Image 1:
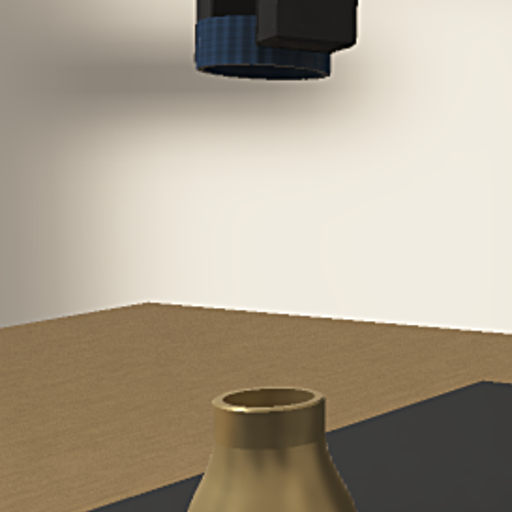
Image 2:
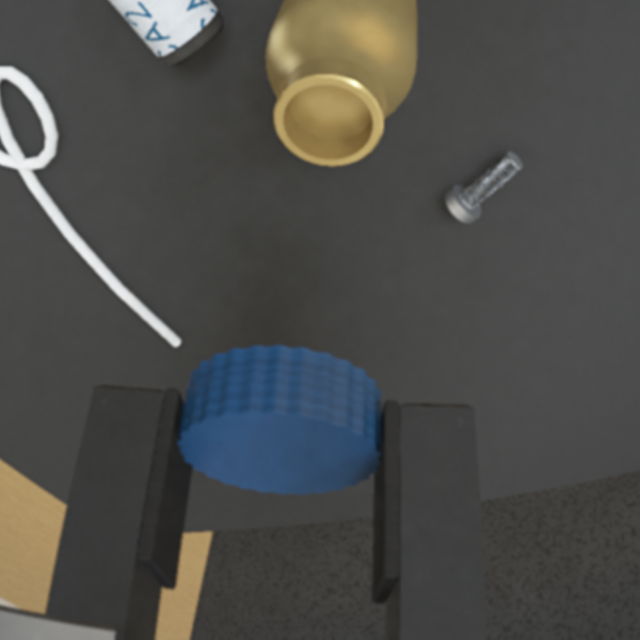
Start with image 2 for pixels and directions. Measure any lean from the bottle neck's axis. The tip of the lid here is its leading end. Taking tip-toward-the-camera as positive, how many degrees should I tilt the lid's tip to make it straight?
-4 degrees
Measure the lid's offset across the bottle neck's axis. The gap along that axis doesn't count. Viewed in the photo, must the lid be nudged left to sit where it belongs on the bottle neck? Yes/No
Yes
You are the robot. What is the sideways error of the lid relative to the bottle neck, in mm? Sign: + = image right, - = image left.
+1.7 mm
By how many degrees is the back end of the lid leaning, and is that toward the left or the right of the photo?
5°, toward the right.
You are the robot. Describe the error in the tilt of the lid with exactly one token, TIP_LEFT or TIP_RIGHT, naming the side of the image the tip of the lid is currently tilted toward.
TIP_LEFT
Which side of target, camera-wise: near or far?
Far.
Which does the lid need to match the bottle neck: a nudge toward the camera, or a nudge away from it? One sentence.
It needs a nudge toward the camera.
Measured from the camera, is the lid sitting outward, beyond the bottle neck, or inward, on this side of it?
Outward
